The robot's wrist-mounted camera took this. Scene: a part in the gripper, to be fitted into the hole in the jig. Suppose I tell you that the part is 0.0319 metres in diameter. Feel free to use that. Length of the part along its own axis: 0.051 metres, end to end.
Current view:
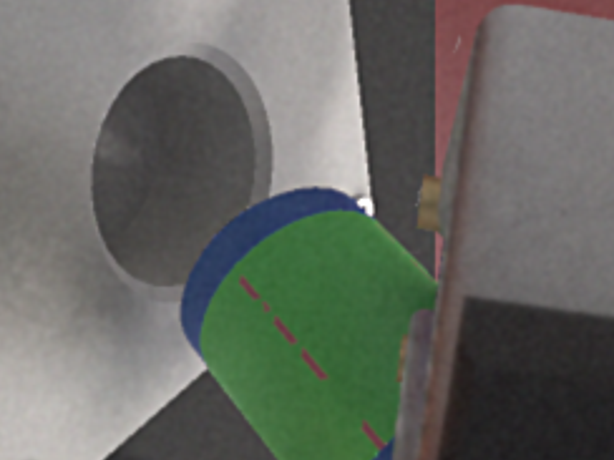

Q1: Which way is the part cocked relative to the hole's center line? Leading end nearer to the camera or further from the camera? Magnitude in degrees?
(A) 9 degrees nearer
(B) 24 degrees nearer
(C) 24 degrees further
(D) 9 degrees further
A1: D
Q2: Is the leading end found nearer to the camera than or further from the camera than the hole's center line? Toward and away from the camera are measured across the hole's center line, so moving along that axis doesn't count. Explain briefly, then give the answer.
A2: Leading end at [273, 272], hole at [192, 179]
Gap along the axis ≈ 14.6 mm
Pushed straight in, it lands at [197, 248]
Its miss has a component of 21.3 px further from the camera
Scale that way ≈ 4.63 px/mm
Offset = 21.3 / 4.63 = 4.6 mm
Final answer: further
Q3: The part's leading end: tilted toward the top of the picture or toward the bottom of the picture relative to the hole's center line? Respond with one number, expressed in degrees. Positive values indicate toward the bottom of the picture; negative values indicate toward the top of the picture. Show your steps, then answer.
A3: Leading end at [273, 272]
20 mm back along its center line: [351, 361]
If it were straight, that would be at [389, 308]
The difference has a component of 60.7 px toward the bottom of the picture
At about 7.24 px/mm, that's 60.7 / 7.24 = 8.4 mm
Its back end leans asin(8.4 / 20) = 25° that way, so its leading end points toward the top of the picture
Final answer: -25
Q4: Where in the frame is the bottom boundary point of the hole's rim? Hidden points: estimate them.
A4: [165, 289]
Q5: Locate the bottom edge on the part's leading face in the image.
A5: [225, 344]
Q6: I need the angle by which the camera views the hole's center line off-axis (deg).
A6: 49
